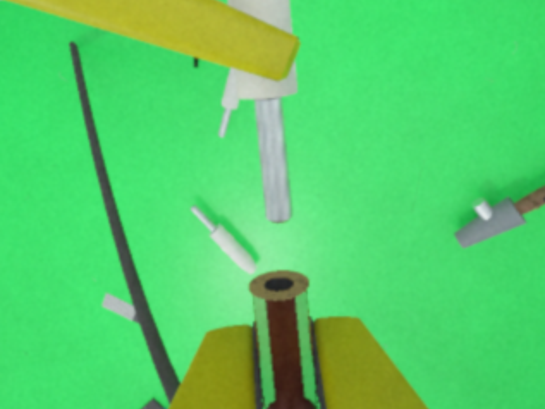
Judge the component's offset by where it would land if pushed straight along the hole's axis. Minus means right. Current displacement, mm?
-1.0 mm
